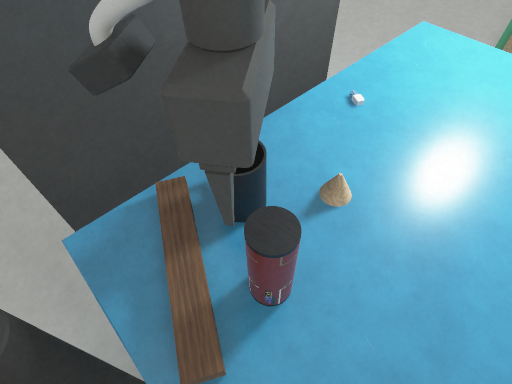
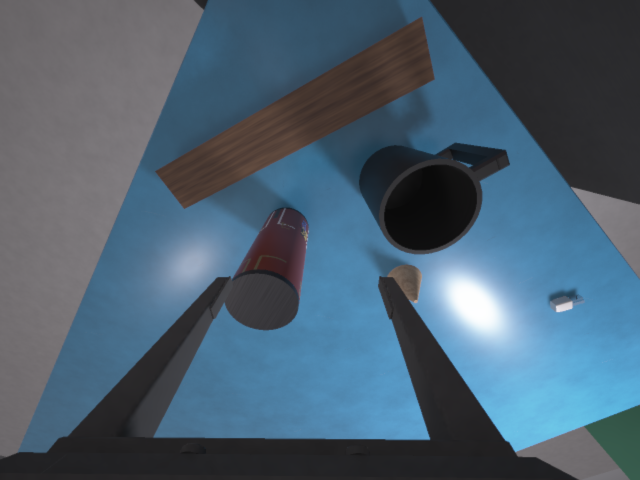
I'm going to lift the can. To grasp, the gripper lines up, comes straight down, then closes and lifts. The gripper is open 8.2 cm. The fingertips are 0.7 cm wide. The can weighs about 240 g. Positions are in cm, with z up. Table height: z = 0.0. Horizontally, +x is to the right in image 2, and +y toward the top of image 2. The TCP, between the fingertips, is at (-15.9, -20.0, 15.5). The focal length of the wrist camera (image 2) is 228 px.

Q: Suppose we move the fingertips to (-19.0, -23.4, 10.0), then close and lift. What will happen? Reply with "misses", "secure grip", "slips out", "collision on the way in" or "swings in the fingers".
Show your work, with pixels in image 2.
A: Open fingertips: (224, 273) and (321, 273)
Their height above the table: 10.0 cm
Way in: clear.
The fingers overlap it by 3.4 cm from their tips.
Width at the pads: 5.2 cm
Once gripped, the pads press on it head-on.
Weight: about 240 g
Center of mass: (277, 255), 0.3 cm horizontally from the middle of where it's gripped
The pads can hold that.
Answer: secure grip
